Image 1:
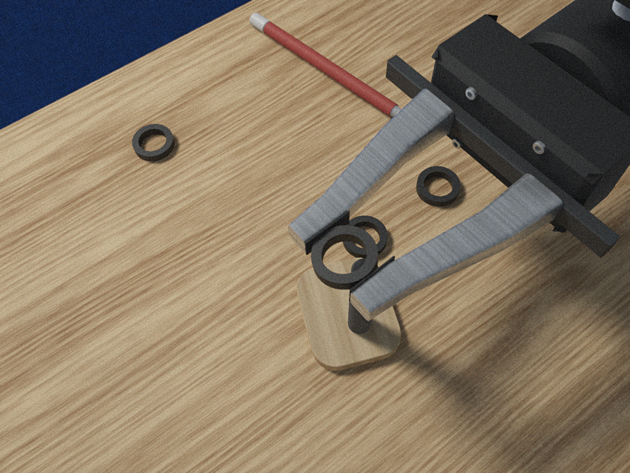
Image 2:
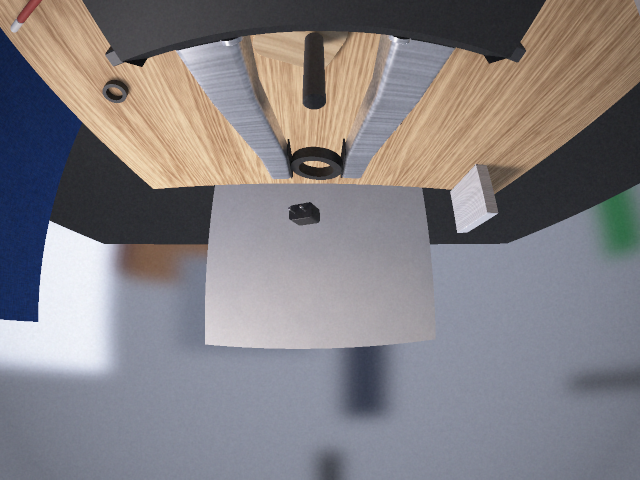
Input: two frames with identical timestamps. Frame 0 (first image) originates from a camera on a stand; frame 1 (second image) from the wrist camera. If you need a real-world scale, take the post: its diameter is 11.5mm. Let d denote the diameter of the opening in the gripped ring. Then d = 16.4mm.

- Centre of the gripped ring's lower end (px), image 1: (345, 260)
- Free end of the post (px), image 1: (365, 269)
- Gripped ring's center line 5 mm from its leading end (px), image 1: (344, 253)
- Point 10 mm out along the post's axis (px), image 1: (366, 258)
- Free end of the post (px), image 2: (314, 103)
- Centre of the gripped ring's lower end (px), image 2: (317, 159)
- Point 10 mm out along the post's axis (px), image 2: (314, 118)
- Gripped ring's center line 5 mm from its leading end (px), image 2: (316, 168)
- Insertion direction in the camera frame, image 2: [-0.01, -0.97, 0.25]
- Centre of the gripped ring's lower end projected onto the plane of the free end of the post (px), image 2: (316, 119)
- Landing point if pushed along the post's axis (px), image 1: (344, 289)
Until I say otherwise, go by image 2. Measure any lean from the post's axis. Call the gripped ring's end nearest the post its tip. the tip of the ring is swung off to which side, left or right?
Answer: right
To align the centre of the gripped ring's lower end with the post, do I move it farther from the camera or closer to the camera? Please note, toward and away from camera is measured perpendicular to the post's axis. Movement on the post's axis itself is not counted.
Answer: Closer
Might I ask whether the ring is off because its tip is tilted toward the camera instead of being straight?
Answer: Yes
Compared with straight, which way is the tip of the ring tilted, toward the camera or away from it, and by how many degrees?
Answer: Toward the camera, 3°
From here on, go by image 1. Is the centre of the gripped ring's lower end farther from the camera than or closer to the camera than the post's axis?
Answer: Closer
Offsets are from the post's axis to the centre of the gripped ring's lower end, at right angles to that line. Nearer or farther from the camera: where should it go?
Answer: farther
